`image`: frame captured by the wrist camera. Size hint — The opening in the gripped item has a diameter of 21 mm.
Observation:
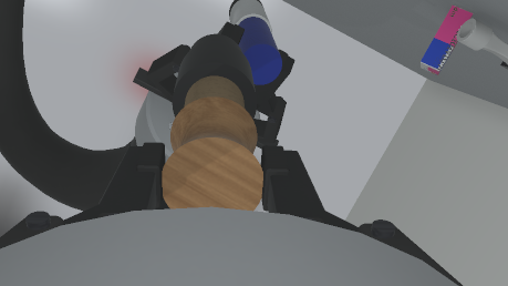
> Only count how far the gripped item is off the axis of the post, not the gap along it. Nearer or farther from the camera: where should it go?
farther
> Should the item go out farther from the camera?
Yes
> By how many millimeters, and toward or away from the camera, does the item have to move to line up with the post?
5.3 mm away from the camera.
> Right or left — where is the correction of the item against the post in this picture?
Right
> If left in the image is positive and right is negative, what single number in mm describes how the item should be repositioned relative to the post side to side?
-20.6 mm
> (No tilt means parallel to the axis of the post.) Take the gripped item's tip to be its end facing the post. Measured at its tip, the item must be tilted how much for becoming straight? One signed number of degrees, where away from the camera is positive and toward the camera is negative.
-2°
